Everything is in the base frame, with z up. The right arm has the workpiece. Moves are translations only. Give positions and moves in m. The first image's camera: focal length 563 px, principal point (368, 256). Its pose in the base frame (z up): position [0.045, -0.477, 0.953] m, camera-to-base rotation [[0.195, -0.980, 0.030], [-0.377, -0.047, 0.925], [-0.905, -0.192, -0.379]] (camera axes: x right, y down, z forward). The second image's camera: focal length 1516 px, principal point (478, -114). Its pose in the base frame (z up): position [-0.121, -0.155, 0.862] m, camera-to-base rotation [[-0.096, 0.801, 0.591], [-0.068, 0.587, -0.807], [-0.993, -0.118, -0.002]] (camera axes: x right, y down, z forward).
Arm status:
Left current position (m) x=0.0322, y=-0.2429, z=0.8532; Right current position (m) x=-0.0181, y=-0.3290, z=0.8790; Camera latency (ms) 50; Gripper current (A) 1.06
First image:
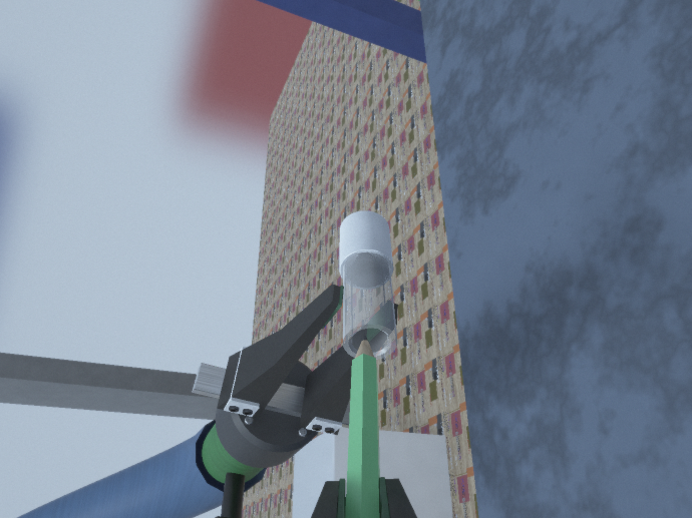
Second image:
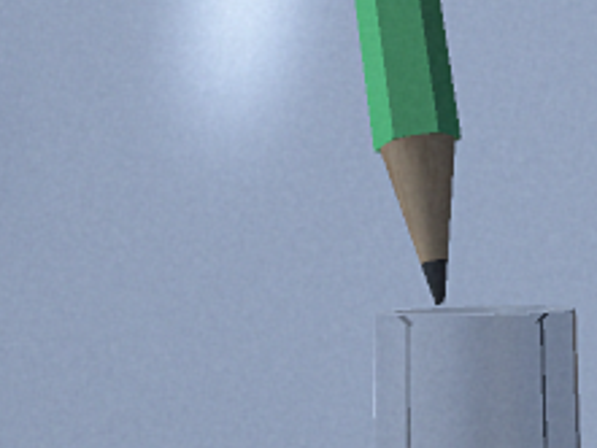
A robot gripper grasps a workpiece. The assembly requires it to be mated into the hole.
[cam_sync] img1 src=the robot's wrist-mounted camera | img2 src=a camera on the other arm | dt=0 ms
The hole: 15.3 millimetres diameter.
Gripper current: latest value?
1.06 A
